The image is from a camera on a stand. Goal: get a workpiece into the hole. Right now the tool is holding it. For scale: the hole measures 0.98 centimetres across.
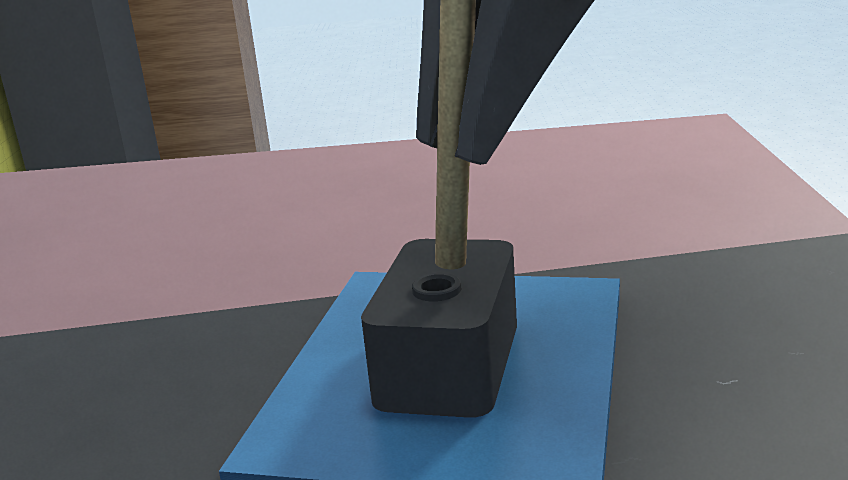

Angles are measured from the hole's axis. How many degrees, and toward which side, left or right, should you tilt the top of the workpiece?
5 degrees, left
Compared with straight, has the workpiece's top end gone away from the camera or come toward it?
Toward
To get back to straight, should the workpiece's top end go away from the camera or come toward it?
Away
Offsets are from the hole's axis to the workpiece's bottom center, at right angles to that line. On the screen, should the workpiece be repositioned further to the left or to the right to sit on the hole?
It should be repositioned further to the left.
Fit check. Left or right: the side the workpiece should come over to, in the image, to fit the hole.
Left
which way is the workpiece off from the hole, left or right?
right
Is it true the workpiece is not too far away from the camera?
Yes
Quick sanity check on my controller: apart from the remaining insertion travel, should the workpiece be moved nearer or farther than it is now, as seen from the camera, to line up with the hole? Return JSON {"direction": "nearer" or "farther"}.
{"direction": "farther"}
